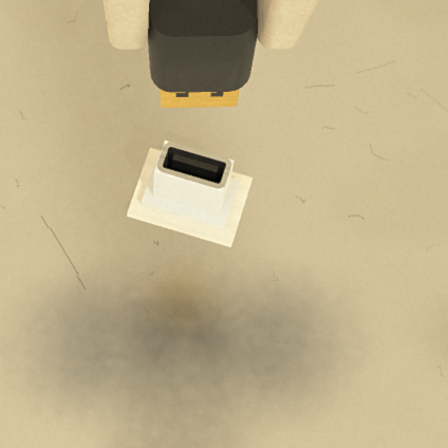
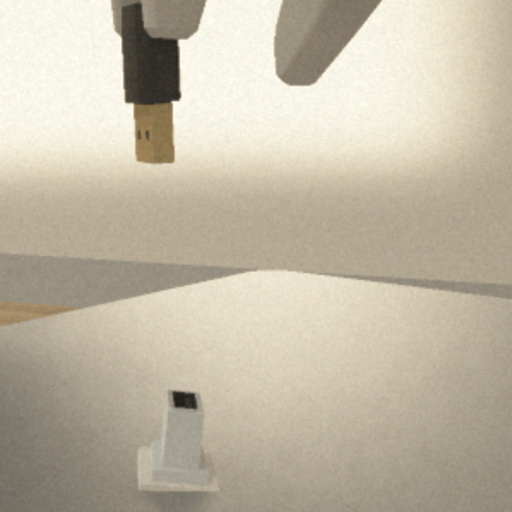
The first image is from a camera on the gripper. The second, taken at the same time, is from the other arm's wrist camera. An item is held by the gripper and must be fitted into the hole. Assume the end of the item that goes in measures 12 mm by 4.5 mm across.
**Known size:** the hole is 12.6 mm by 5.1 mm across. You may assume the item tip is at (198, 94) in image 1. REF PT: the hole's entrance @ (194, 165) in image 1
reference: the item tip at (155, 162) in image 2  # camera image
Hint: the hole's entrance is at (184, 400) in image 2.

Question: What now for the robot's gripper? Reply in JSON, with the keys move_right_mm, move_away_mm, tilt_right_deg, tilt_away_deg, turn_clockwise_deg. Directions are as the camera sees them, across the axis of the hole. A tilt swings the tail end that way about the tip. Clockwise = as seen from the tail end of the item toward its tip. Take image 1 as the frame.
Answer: {"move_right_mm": 0.8, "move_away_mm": 11.4, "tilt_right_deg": 1, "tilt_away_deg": 8, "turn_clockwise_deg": 18}
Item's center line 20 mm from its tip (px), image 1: (201, 41)
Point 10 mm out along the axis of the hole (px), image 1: (197, 143)
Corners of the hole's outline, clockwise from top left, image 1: (169, 146), (226, 163), (220, 184), (161, 167)
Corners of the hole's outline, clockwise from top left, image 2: (172, 391), (194, 393), (198, 409), (174, 407)
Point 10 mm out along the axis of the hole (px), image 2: (189, 355)
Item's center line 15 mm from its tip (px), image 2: (151, 87)
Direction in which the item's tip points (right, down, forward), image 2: [0.07, 0.97, 0.22]
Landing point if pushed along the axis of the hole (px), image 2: (132, 397)
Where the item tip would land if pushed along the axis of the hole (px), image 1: (183, 215)
